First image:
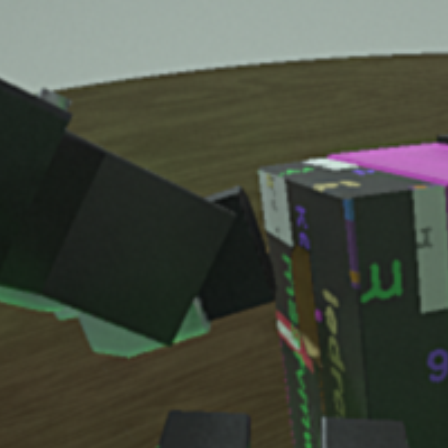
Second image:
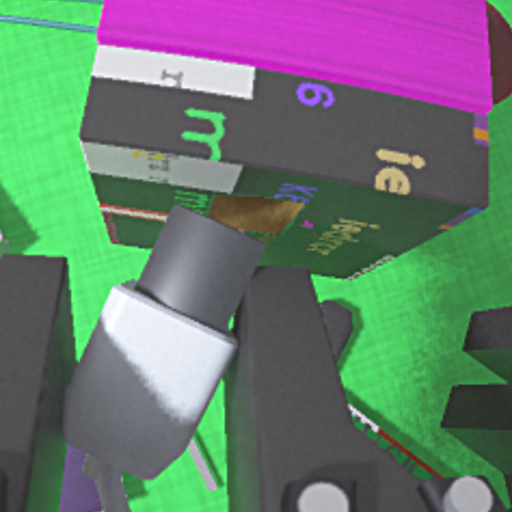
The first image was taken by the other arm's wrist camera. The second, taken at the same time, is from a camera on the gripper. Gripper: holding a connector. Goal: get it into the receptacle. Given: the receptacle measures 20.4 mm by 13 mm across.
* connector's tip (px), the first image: [258, 239]
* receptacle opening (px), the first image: [304, 302]
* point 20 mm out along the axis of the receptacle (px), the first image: [192, 323]
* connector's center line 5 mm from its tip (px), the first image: [232, 247]
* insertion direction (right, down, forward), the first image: [0.96, -0.20, 0.19]
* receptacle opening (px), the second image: [251, 214]
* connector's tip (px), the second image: [217, 225]
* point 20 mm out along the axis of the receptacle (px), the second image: [234, 339]
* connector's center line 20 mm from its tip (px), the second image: [156, 354]
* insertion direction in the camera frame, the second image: [0.15, -0.97, 0.20]
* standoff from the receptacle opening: 6 mm
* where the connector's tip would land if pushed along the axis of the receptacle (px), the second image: [222, 187]
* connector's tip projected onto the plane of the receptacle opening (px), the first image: [289, 234]
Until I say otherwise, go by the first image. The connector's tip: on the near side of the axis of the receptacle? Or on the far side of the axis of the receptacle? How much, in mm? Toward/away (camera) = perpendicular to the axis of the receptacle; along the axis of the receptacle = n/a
far side, 3 mm
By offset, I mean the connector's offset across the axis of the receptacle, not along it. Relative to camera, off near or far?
Far
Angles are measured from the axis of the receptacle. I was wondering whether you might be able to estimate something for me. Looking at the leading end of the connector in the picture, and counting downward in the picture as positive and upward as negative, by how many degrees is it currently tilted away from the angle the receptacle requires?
-7°
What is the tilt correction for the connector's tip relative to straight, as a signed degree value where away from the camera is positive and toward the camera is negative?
+19°
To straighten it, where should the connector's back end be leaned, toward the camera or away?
It should be leaned toward the camera.
